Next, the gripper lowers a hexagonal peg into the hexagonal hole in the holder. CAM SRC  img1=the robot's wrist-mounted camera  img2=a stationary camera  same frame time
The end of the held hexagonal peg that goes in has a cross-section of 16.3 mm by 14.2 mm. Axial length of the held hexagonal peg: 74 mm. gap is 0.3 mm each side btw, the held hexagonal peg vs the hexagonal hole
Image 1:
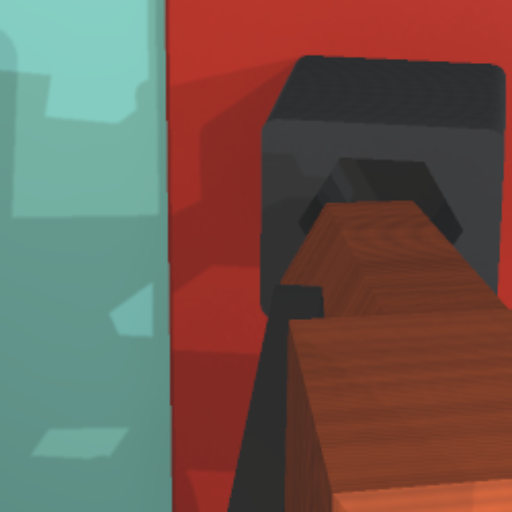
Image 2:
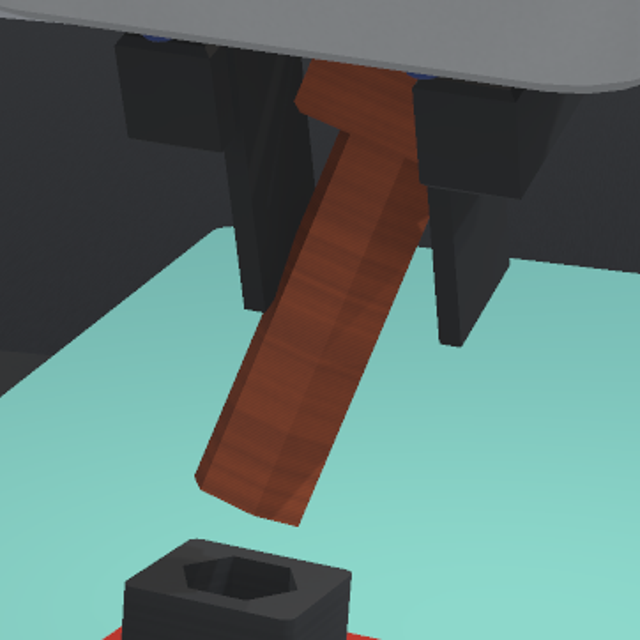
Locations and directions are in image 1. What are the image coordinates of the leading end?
(368, 277)

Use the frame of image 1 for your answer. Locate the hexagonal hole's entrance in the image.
(380, 226)

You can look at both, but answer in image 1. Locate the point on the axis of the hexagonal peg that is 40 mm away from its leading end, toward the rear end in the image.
(455, 441)

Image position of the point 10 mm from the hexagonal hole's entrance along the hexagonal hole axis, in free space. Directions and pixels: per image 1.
(369, 276)

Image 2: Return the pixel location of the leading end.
(245, 501)

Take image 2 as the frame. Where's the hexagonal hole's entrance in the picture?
(239, 577)

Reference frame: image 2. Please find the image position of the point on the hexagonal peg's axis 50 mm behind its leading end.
(391, 157)

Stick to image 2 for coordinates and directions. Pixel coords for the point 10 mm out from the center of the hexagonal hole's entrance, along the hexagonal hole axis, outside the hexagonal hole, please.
(244, 507)

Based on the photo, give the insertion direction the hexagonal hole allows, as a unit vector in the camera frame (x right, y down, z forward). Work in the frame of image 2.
[-0.08, 0.97, 0.22]

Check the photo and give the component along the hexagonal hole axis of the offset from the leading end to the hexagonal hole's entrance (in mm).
10.7 mm

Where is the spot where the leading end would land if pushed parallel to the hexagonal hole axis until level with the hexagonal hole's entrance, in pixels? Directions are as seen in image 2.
(240, 577)

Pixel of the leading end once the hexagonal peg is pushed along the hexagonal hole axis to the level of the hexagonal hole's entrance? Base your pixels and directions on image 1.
(380, 224)

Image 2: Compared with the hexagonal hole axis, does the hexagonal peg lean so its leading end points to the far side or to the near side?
Near side

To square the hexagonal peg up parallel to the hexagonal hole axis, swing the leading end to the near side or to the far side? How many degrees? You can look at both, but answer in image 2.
Far side, 9°

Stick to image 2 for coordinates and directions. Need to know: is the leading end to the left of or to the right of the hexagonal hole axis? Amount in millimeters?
Right, 0.1 mm

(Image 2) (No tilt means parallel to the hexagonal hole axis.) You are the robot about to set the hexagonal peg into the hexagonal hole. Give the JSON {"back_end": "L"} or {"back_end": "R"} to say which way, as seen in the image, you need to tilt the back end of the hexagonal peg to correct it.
{"back_end": "L"}

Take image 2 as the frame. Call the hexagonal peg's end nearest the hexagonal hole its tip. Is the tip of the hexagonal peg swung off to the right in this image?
No.
